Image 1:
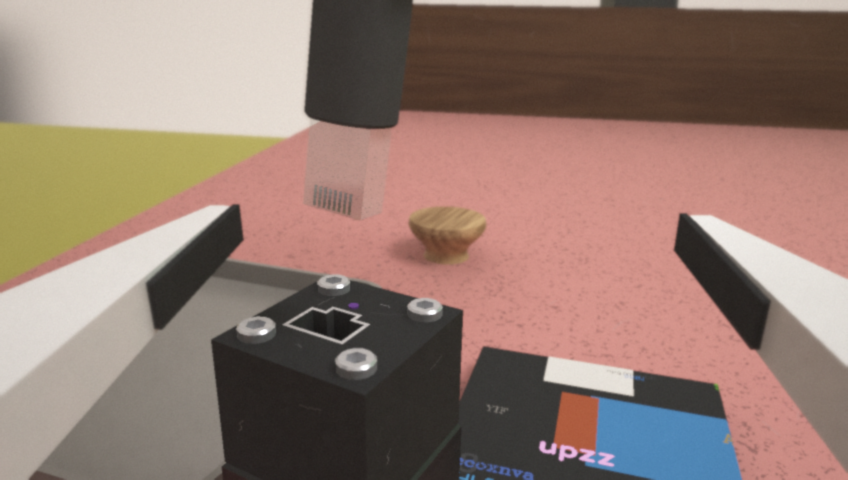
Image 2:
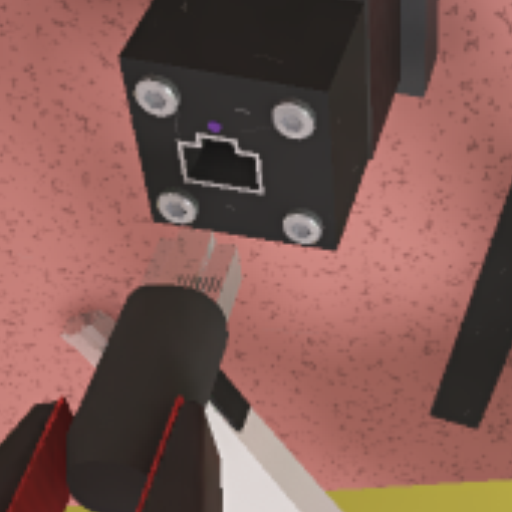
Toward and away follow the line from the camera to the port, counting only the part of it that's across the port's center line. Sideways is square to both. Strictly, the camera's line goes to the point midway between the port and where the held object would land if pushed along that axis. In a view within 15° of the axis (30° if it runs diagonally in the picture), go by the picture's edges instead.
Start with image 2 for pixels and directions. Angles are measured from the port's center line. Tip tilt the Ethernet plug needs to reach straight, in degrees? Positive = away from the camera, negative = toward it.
-7.0°
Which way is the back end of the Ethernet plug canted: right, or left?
It's canted right.
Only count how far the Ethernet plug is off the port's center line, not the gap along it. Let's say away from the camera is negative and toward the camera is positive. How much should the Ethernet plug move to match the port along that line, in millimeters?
-2.4 mm
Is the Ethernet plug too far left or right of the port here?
right
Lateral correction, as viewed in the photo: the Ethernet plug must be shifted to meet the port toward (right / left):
Left
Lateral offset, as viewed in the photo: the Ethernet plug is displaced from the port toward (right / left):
Right
